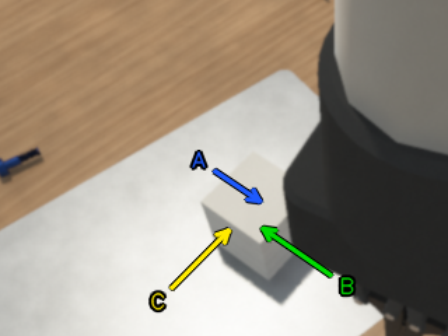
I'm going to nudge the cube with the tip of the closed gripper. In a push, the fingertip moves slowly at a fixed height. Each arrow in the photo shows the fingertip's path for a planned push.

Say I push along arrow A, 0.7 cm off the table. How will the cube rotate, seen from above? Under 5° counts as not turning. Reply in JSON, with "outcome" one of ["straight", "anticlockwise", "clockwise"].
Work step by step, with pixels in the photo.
The push goes from [215, 171] to [259, 201].
In the photo, it goes mostly right.
The center of mass is at [261, 216]. Projected to the push's height, it's at [264, 230].
The push's line passes above the center of mass.
Pushing right, above the center of mass, turns it clockwise.
Answer: {"outcome": "clockwise"}
